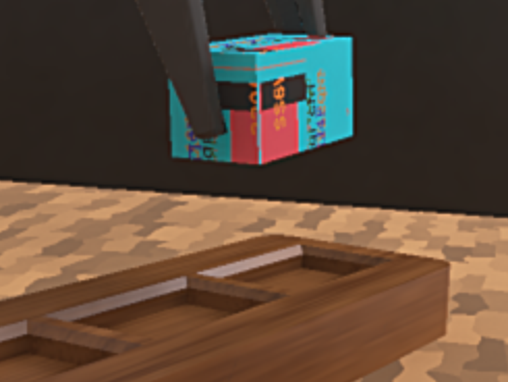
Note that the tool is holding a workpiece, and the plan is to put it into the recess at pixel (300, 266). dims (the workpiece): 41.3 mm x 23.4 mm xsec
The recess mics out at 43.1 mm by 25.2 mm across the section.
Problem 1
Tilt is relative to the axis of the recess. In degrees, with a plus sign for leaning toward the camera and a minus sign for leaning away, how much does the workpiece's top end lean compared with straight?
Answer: +3°

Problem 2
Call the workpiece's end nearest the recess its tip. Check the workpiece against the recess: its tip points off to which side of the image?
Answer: Right

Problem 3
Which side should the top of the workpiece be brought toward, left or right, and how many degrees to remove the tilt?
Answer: Right, 4°

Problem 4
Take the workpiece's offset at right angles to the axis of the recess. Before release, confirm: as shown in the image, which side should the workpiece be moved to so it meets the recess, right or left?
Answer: Right

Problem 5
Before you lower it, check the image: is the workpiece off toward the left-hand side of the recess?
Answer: Yes

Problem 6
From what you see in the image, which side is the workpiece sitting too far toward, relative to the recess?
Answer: The left

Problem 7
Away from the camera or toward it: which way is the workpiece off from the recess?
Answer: toward

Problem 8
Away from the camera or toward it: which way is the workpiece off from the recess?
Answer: toward

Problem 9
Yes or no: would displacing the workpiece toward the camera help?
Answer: No
